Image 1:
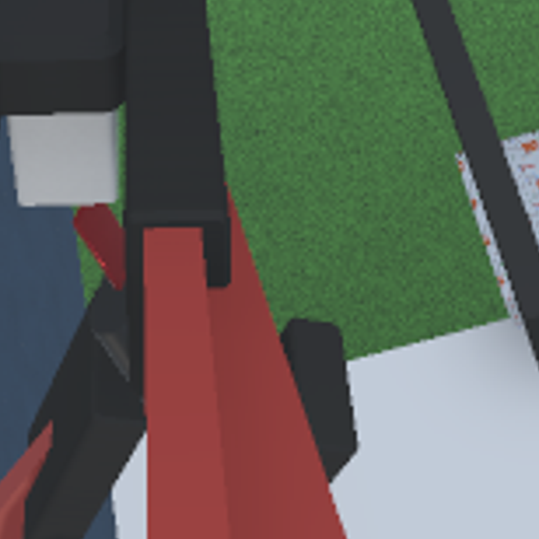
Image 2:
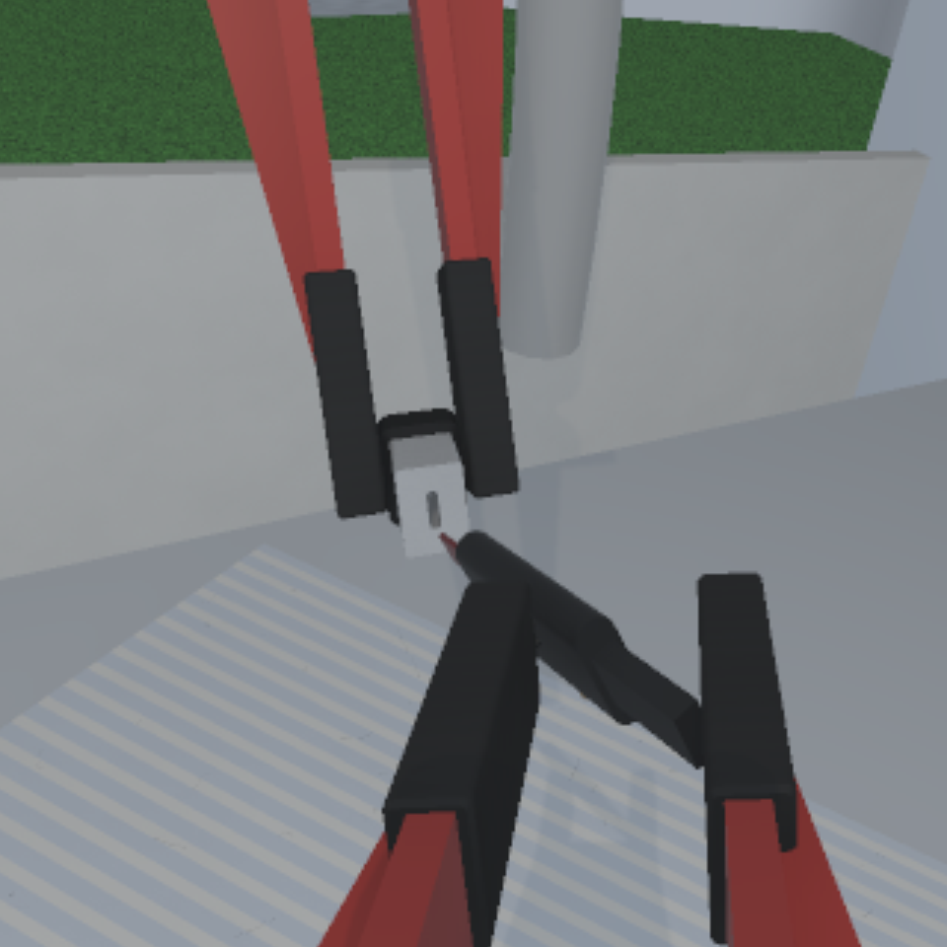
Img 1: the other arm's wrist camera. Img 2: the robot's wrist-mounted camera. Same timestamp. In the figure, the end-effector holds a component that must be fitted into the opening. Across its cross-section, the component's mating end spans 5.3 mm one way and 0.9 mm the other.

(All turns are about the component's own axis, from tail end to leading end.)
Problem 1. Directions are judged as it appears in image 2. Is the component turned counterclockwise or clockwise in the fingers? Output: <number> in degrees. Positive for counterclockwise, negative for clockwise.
22
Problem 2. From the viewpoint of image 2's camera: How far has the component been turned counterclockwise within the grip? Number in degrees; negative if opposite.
22
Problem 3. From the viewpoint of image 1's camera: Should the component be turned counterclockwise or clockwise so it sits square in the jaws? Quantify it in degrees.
counterclockwise, 22°
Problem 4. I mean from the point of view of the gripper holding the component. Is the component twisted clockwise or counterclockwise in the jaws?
counterclockwise
